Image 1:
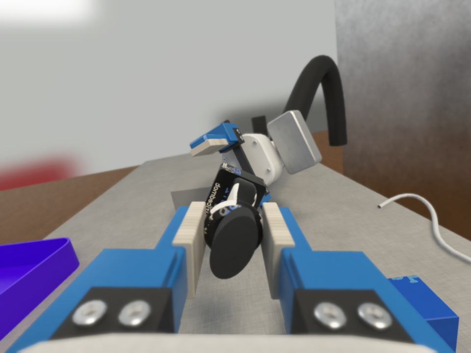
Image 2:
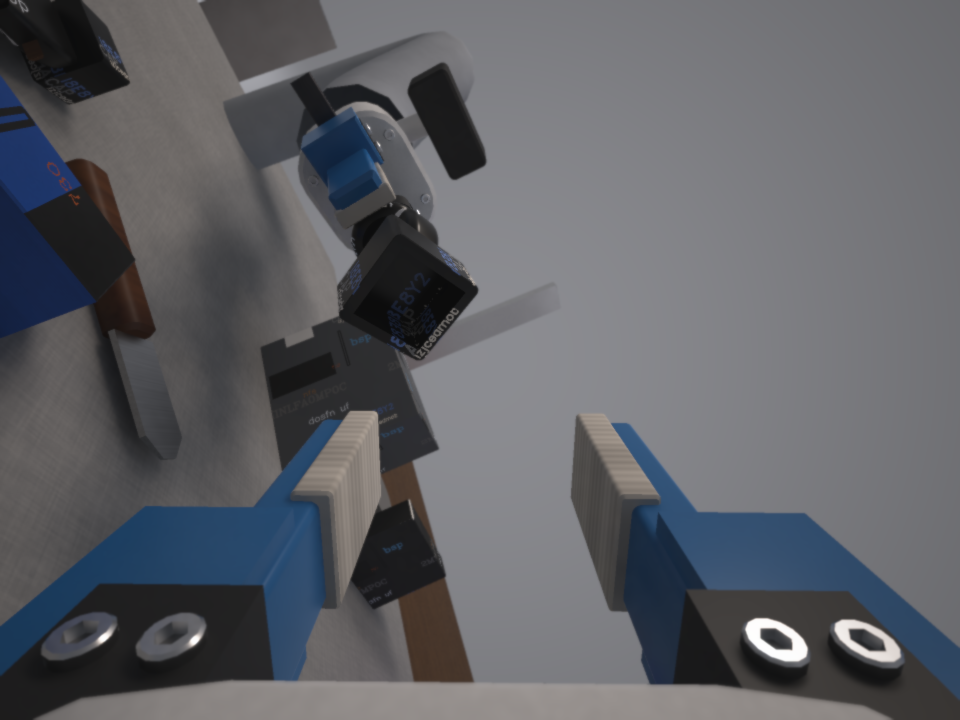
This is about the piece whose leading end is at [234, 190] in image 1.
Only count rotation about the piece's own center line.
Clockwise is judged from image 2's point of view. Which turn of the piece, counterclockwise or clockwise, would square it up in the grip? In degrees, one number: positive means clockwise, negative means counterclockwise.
23

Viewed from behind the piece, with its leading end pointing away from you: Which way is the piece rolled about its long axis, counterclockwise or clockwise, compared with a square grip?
Clockwise

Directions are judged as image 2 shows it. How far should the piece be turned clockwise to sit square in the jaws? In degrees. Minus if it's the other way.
23

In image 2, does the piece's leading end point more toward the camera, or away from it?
Toward

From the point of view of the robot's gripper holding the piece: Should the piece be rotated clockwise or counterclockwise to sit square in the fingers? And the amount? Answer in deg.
Counterclockwise, 23°
